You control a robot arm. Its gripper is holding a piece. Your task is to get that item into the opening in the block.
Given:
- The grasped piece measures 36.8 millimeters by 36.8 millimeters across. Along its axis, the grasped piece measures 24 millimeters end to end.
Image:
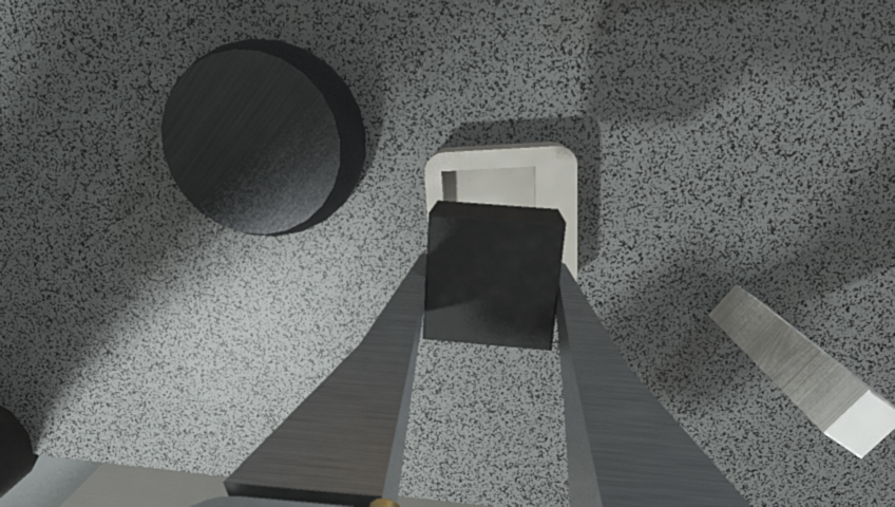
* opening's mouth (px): (489, 214)
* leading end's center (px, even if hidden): (492, 261)
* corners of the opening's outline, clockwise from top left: (441, 171), (535, 166), (536, 256), (446, 260)
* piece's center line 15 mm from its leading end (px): (492, 275)
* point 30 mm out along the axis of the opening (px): (490, 232)

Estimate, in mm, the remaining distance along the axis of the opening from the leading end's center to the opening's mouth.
Unclear from nearly end-on: probably 66 to 91 mm. A look from the side would settle it.
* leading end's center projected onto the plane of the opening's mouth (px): (489, 212)

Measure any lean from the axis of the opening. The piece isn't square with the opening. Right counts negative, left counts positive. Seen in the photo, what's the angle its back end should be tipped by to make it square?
-2°

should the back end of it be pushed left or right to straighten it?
right

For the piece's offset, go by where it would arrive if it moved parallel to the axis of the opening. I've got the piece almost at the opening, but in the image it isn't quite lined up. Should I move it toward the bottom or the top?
bottom

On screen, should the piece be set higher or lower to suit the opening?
lower

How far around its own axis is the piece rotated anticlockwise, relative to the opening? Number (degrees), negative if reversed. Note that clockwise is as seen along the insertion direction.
-7

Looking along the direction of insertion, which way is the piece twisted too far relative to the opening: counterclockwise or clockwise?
clockwise

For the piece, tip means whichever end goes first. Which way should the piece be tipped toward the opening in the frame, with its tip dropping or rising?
rising
